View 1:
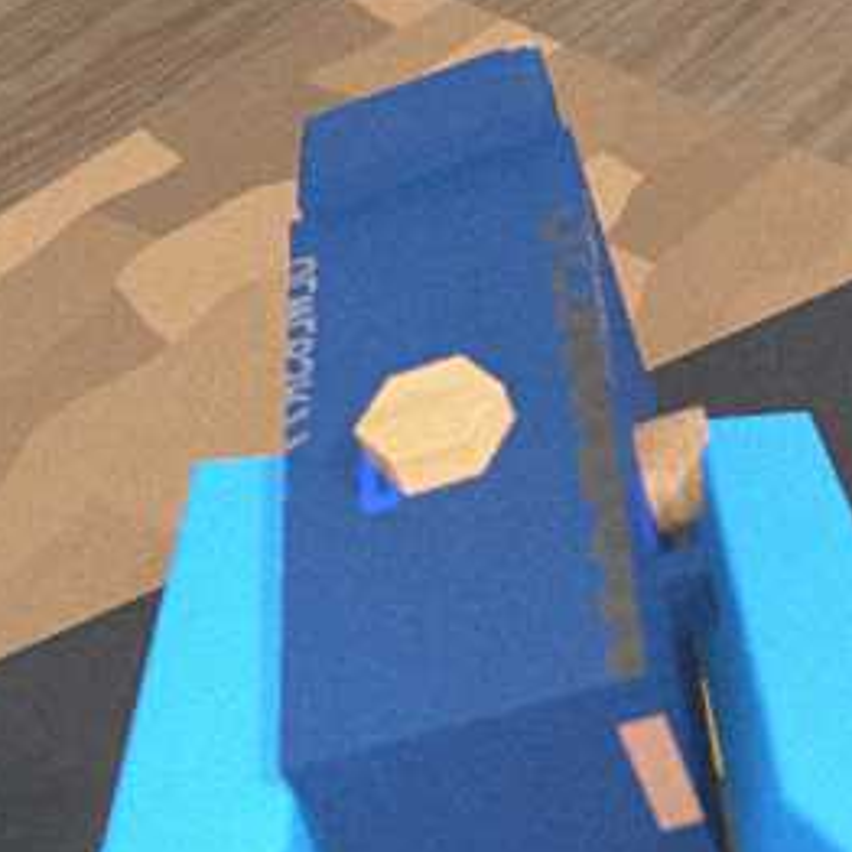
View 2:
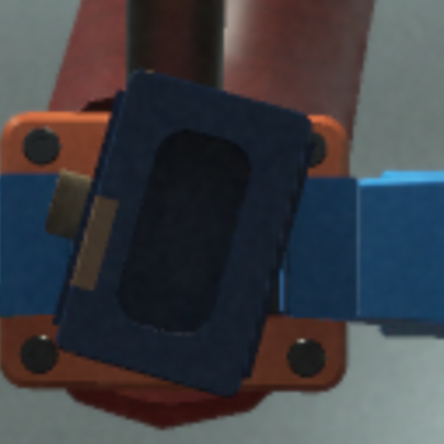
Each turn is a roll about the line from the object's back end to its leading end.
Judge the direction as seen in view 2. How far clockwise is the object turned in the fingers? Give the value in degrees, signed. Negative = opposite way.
15
